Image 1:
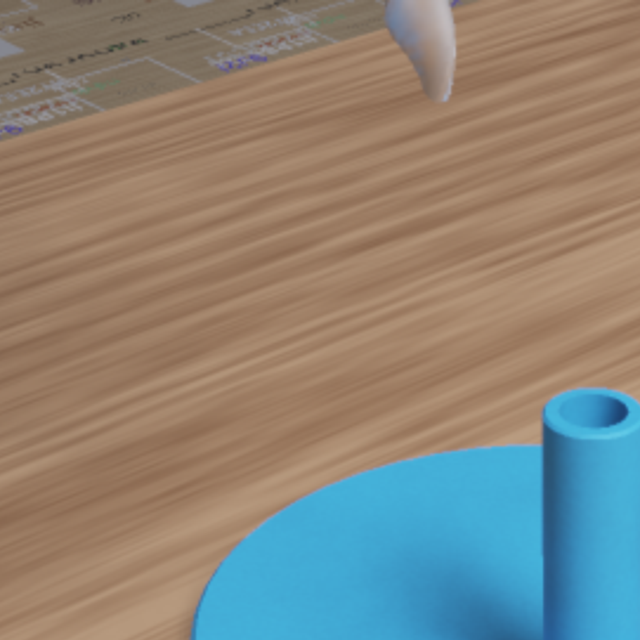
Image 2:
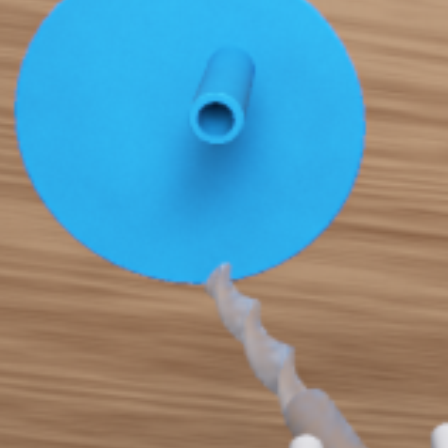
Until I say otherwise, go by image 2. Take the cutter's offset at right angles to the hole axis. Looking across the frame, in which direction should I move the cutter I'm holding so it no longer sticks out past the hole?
To the left.
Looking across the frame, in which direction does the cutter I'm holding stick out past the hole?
To the right.
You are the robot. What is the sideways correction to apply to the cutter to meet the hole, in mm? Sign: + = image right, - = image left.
-7.9 mm
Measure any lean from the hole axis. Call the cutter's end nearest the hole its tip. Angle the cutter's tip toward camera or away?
toward
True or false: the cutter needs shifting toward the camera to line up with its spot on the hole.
True
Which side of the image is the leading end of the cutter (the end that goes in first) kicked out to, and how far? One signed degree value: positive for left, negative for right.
19°
